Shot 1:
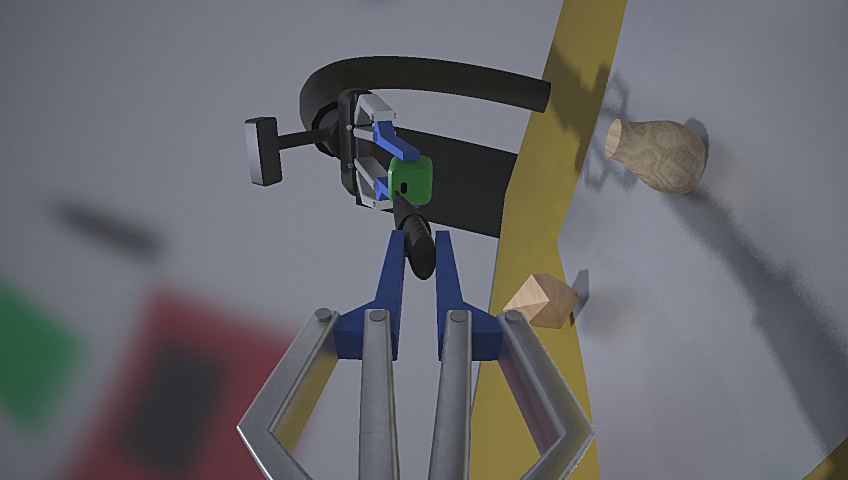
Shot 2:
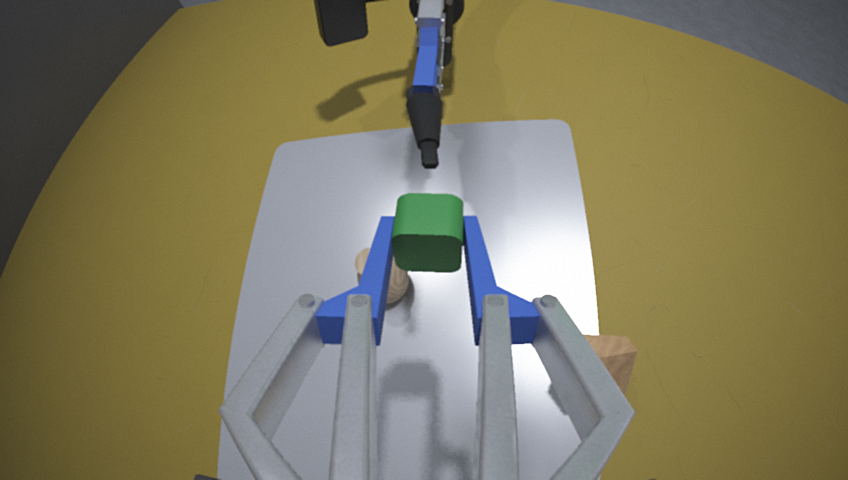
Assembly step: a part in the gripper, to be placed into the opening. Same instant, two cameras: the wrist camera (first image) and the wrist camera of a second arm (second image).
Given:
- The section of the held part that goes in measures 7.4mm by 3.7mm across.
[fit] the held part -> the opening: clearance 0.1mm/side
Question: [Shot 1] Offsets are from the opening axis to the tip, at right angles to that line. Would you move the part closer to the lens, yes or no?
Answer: No
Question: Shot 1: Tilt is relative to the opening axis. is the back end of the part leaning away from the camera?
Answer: no
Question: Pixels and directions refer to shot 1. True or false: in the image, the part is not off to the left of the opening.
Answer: False
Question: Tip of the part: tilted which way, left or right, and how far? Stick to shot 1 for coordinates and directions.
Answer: 10.0° to the left
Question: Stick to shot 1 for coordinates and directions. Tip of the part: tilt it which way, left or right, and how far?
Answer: 10.0° to the right
